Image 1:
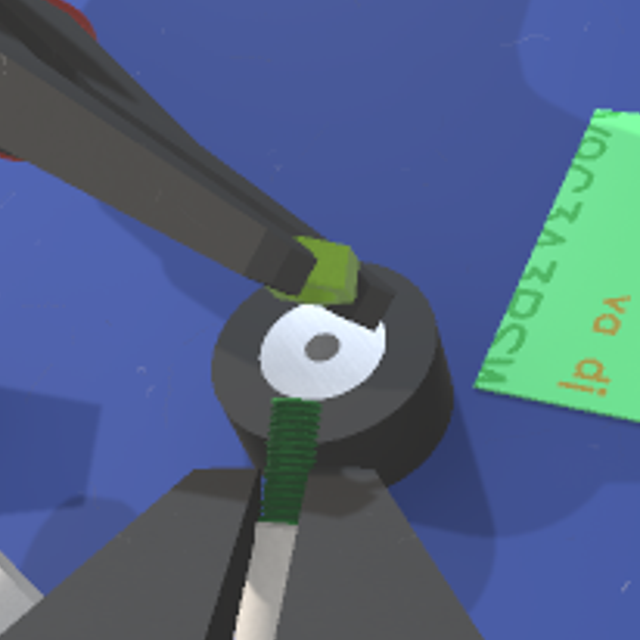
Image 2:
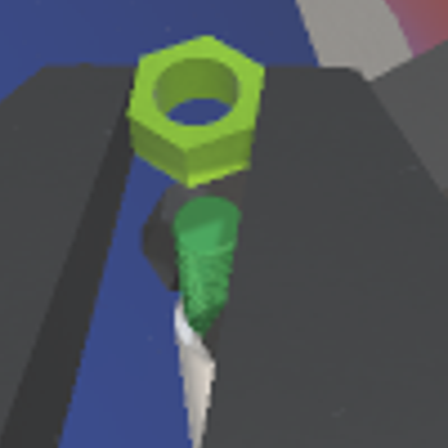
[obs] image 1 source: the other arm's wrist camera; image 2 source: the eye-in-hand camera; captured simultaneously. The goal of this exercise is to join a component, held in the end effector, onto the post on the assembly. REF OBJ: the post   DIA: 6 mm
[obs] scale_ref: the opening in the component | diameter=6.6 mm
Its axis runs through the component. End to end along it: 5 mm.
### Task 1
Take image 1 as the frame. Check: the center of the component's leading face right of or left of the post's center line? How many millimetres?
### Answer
Left, 0.1 mm
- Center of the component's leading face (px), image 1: [308, 294]
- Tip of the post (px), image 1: [297, 402]
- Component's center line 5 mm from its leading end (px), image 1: [313, 252]
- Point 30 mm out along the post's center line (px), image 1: [325, 150]
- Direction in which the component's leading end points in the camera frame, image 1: [-0.10, 0.98, -0.17]
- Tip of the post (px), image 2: [207, 223]
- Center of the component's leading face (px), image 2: [201, 131]
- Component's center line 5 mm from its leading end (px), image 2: [196, 91]
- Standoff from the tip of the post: 12.5 mm
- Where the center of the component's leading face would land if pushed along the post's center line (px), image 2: [210, 222]
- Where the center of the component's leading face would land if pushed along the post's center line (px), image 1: [296, 401]
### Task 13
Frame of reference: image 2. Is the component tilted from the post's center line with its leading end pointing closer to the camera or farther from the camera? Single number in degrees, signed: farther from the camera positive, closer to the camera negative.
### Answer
0.0
